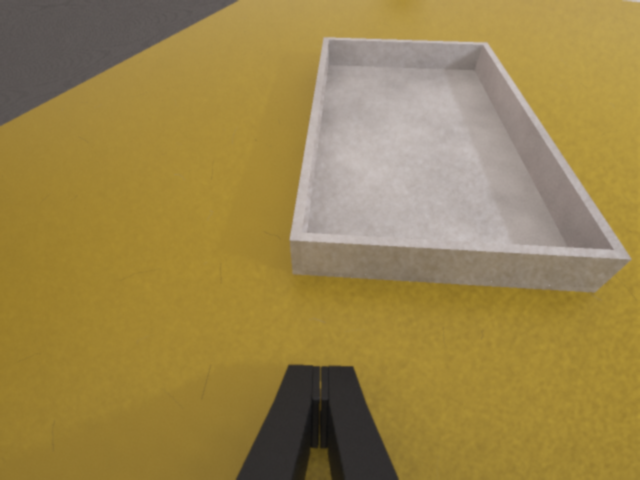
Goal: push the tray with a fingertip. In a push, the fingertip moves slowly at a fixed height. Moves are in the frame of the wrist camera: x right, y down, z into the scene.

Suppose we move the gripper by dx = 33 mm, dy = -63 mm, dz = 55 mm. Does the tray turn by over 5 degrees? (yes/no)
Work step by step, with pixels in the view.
The push goes from (320, 388) to (390, 201).
In the view, it goes mostly up.
The center of mass is at (415, 133).
The push's line passes through the center of mass.
Pushing up, through the center of mass, slides it with almost no turn.
Answer: no
